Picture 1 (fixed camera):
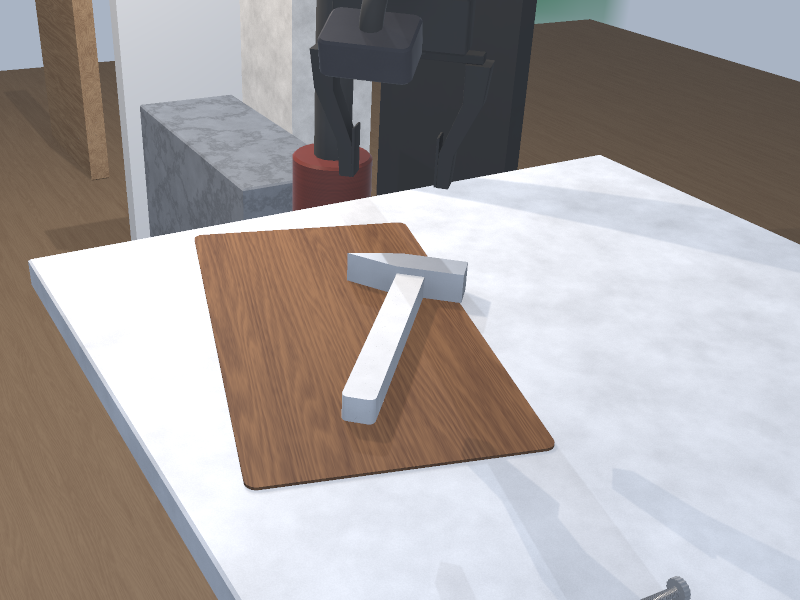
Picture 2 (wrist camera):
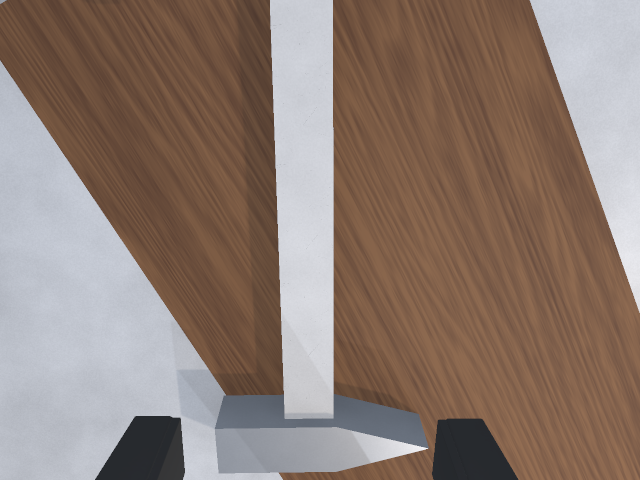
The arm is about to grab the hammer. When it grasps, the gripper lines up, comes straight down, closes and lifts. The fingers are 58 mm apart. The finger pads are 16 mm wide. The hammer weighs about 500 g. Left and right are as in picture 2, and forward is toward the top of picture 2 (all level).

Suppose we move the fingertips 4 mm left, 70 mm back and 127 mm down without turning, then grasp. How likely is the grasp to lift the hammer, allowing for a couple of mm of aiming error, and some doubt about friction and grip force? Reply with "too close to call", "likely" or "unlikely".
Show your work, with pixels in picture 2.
Open fingertips: [248, 383] and [363, 384]
Their height above the table: 8 mm
Way in: clear.
The fingers overlap it by 11 mm from their tips.
Width at the pads: 24 mm
Once gripped, the pads press on it head-on.
Weight: about 500 g
Center of mass: [302, 412], 14 mm horizontally from the middle of where it's gripped
The pads can hold that.
Answer: likely
